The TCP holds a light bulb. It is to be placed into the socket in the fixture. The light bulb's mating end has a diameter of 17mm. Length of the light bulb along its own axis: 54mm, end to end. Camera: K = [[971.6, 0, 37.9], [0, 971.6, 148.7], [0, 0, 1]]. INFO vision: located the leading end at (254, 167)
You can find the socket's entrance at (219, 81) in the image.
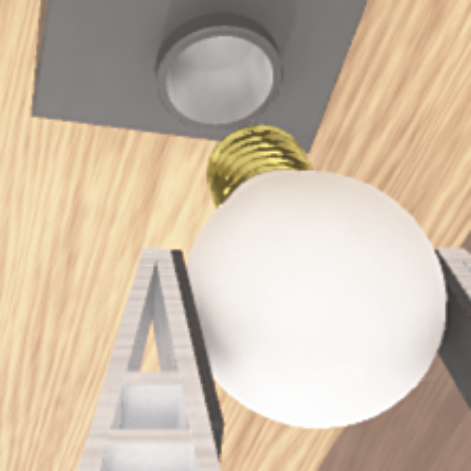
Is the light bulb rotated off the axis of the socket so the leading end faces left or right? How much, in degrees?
5° left

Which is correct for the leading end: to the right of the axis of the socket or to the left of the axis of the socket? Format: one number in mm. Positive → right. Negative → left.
2.9

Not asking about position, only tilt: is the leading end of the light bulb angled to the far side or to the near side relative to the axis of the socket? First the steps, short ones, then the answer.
If it were straight, the light bulb would be seen about 40° from end-on
It's seen about 30° from end-on
Its rear end leans 40 - 30 = 10° to the near side, so its leading end points to the far side
=> far side

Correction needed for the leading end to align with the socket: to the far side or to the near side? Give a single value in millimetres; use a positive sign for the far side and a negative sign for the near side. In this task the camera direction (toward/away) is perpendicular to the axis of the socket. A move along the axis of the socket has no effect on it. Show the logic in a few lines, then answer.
Leading end at (254, 167), socket at (219, 81)
Gap along the axis ≈ 10.4 mm
Pushed straight in, it lands at (246, 130)
Its miss has a component of 53.3 px to the far side
Scale that way ≈ 4.64 px/mm
Offset = 53.3 / 4.64 = 11.5 mm
=> -11.5

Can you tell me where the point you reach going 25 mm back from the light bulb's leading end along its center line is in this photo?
(288, 247)

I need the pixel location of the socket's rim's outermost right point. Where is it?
(272, 70)
